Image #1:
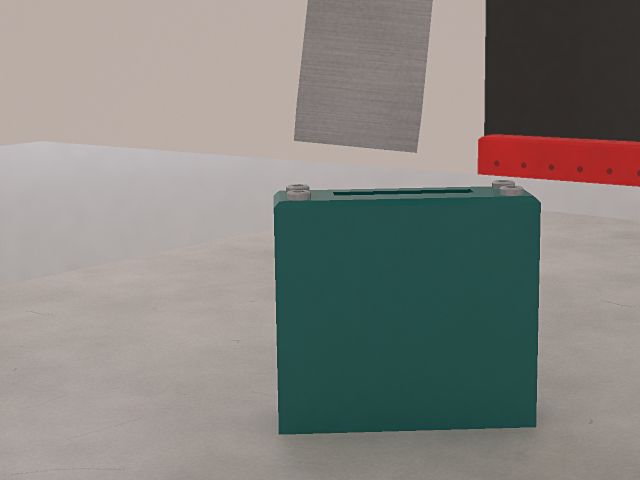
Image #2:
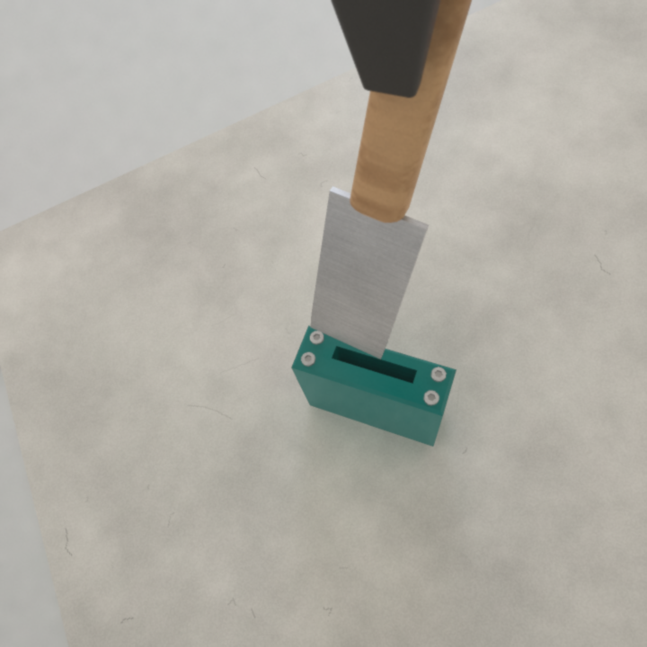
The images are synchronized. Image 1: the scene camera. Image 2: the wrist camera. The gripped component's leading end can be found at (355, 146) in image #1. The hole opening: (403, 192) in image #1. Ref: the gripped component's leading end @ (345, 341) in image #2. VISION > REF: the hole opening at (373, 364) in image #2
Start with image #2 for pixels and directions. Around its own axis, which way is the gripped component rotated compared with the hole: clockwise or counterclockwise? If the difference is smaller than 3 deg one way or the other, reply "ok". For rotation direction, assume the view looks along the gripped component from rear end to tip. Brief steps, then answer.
Across its tip, its midline runs from (311, 326) to (381, 358)
Matched to the hole, that would run from (309, 328) to (382, 355)
So it's rolled about 5° clockwise
Answer: clockwise

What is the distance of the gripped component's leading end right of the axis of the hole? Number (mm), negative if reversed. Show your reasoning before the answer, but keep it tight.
Tip at (345, 341), hole at (373, 364)
Gap along the axis ≈ 10.3 mm
Pushed straight in, it lands at (347, 352)
Its miss has a component of 23.7 px left
Scale that way ≈ 2.74 px/mm
Offset = 23.7 / 2.74 = 8.6 mm
Answer: -8.6

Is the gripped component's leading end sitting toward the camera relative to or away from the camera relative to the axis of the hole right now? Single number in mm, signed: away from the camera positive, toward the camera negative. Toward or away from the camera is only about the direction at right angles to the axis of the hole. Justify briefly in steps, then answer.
Image #2: tip at (345, 341), hole at (373, 364)
Image #1: tip at (355, 146), hole at (403, 192)
Let g be the gap along the axis, d the offset away from image #2's camera, and s the offset to the right in image #2
s ≈ -8.7 mm
In image #2 it looks 8.7 mm out along the axis: 0.34 g + 0.94 d + 0.06 s = 8.7
In image #1 it looks 10.2 mm out along the axis: 0.99 g + 0.12 d + 0.08 s = 10.2
Solving: g = 10.3 mm, d = 6.1 mm
Answer: +6.1

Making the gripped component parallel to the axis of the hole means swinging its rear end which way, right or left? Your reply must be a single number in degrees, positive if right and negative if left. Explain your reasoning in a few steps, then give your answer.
Tip at (345, 341)
50 mm back along its center line: (370, 240)
If it were straight, that would be at (331, 271)
The difference has a component of 44.1 px right
At about 3.64 px/mm, that's 44.1 / 3.64 = 12.1 mm
Its rear end leans asin(12.1 / 50) = 14° that way, so its tip points left
Answer: -14

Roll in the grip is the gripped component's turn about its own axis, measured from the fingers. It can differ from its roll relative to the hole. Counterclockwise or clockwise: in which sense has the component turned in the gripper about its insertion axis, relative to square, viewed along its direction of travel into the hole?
Clockwise

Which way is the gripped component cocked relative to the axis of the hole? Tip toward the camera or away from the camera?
toward

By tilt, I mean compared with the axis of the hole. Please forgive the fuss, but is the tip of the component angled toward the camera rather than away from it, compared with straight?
Yes
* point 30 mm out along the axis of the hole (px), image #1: (402, 55)
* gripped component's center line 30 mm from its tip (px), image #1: (368, 14)
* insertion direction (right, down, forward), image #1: [0.01, 0.98, 0.19]
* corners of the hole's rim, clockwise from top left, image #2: (336, 345), (417, 370), (412, 383), (331, 358)
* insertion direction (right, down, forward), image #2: [0.12, 0.41, 0.90]
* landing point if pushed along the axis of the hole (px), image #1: (355, 192)

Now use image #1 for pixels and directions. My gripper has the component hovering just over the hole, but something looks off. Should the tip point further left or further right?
Further right.

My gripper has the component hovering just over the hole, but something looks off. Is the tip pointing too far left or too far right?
Too far left.
